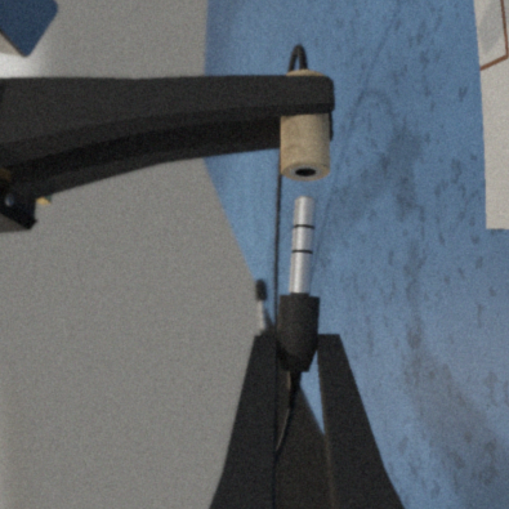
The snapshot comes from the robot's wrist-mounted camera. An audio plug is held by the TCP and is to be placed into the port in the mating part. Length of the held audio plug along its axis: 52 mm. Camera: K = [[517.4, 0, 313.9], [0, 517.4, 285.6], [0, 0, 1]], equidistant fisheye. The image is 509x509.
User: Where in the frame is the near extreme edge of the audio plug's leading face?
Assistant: [306, 195]

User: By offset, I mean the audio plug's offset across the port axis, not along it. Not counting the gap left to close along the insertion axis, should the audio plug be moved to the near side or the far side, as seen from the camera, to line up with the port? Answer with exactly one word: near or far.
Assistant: far

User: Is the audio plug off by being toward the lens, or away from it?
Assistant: Toward the lens, 3.3 mm.

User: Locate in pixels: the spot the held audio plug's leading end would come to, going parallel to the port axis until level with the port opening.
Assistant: [305, 168]

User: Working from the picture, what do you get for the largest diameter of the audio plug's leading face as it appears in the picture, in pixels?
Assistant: 15 px

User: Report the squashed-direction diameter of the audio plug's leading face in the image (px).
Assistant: 4 px

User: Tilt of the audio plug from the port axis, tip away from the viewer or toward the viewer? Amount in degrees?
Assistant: Toward, 5°

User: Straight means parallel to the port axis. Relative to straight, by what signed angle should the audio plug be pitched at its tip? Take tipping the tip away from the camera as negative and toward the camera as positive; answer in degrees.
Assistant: -5°

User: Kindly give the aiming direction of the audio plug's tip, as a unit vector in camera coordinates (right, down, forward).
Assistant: [0.06, -0.99, 0.10]

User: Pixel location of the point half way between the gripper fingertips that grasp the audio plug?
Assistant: [297, 345]

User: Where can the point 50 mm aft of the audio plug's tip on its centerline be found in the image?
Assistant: [295, 364]

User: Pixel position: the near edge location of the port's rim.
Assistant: [305, 167]

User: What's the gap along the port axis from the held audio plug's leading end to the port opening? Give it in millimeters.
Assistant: 9.8 mm

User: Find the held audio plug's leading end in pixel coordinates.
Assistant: [306, 197]

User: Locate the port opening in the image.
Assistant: [305, 172]

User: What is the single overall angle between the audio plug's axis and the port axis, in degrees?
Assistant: 7°

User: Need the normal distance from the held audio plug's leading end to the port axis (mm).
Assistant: 3.3 mm
